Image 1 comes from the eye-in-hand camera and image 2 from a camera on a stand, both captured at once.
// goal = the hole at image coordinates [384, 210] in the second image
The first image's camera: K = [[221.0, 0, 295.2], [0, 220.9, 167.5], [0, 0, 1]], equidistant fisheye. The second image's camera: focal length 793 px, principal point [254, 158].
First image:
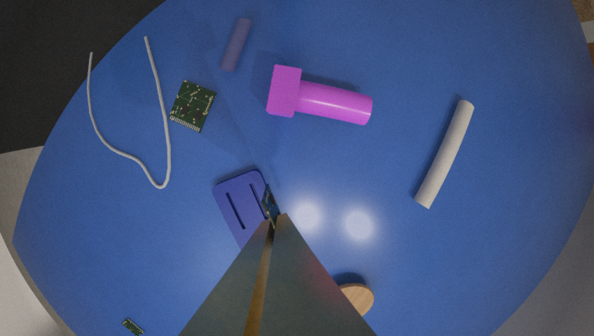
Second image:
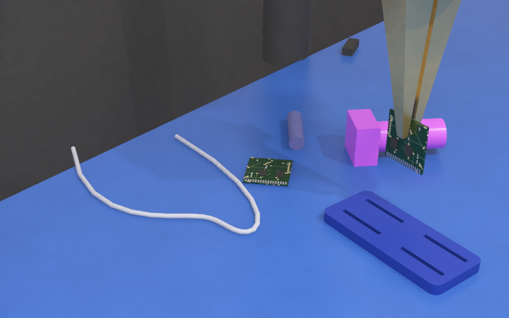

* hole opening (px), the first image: [259, 202]
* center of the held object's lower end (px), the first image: [276, 205]
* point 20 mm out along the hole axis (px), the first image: [256, 211]
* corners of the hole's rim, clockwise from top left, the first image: [249, 184], [252, 182], [269, 220], [266, 221]
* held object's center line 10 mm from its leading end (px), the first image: [276, 210]
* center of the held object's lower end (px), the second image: [403, 164]
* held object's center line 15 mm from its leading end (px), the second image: [405, 146]
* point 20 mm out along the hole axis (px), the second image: [386, 187]
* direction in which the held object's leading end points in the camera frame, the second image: [0.00, 0.86, 0.51]
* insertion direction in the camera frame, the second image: [0.00, 0.86, 0.51]
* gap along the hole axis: 31.5 mm
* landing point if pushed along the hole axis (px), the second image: [399, 200]
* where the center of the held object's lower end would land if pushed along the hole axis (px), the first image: [277, 193]
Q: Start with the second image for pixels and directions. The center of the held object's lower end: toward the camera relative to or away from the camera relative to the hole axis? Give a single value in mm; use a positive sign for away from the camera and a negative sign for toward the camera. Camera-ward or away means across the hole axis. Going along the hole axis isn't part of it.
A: 15.8
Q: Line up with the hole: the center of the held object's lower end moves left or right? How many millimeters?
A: 10.3 mm left
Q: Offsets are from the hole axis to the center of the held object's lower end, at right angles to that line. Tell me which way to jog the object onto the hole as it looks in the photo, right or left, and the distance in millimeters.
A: Left, 10.3 millimeters
